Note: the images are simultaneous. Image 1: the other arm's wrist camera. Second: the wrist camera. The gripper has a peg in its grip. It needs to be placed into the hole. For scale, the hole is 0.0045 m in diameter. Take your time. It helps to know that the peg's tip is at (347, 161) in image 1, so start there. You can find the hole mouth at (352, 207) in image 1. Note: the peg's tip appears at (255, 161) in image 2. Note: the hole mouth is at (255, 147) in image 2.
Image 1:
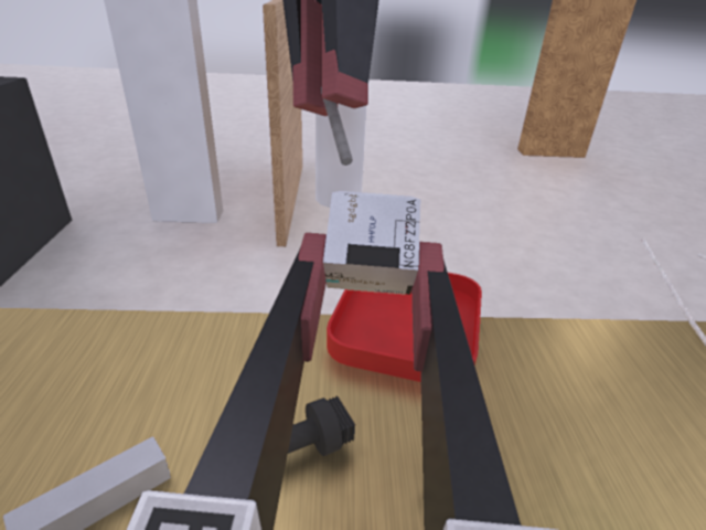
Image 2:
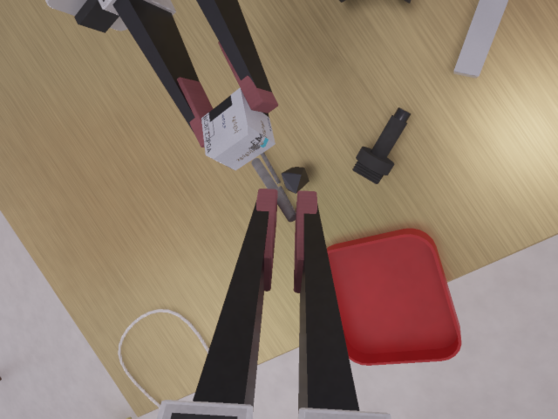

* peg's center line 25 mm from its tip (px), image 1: (331, 108)
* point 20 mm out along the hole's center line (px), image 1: (357, 158)
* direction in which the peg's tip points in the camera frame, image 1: [0.23, 0.87, -0.44]
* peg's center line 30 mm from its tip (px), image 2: (286, 209)
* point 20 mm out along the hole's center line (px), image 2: (262, 182)
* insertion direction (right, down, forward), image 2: [-0.19, -0.87, 0.46]
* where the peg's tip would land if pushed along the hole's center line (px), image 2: (251, 138)
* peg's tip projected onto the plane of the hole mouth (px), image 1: (343, 195)
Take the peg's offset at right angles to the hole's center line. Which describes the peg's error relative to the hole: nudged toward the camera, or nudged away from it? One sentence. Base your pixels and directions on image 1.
It's nudged toward the camera.
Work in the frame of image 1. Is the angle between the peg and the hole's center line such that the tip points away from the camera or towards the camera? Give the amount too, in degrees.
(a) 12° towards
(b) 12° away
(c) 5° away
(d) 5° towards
d
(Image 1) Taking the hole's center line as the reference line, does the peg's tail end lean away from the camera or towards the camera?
away
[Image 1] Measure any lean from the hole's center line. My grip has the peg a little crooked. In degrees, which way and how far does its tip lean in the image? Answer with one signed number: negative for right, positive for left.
-18°
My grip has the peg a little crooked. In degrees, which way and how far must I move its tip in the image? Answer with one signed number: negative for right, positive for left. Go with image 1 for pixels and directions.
18°
